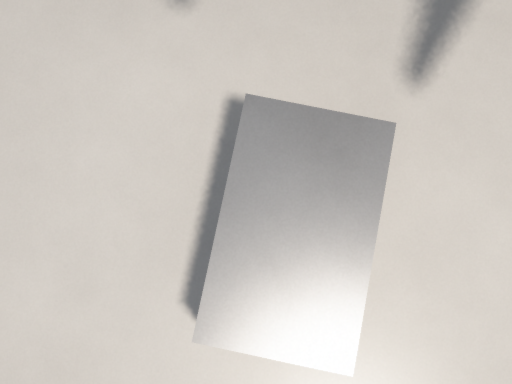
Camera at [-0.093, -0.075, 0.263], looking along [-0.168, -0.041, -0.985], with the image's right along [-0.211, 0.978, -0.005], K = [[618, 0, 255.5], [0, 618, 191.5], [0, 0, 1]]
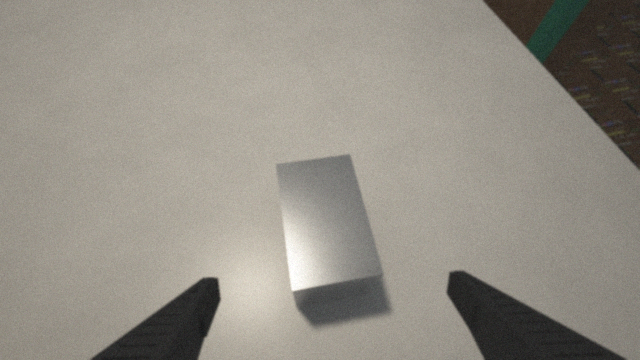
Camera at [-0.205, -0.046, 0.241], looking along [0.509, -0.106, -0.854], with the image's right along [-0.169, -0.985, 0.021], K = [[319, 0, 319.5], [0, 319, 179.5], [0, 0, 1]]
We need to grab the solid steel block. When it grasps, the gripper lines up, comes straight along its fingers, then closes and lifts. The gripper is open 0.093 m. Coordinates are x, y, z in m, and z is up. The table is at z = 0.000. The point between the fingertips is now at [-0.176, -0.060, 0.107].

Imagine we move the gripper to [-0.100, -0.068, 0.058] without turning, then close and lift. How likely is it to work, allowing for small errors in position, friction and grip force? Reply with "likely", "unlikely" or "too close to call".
unlikely

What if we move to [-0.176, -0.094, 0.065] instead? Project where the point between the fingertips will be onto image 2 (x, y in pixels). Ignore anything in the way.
[392, 293]

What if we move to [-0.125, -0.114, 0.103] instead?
[418, 170]

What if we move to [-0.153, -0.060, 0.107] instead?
[325, 233]

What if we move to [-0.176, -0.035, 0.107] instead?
[273, 295]

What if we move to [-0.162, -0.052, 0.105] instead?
[310, 256]

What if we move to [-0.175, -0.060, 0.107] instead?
[334, 284]

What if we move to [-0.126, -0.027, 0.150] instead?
[226, 135]

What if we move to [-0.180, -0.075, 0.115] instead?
[376, 285]
